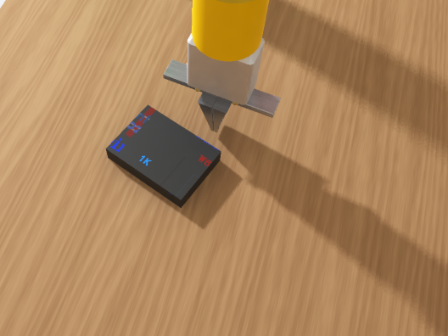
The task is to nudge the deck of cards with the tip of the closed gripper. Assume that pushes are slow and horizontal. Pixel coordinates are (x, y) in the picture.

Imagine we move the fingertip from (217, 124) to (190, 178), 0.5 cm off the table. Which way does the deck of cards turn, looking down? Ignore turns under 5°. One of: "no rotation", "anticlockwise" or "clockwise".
clockwise
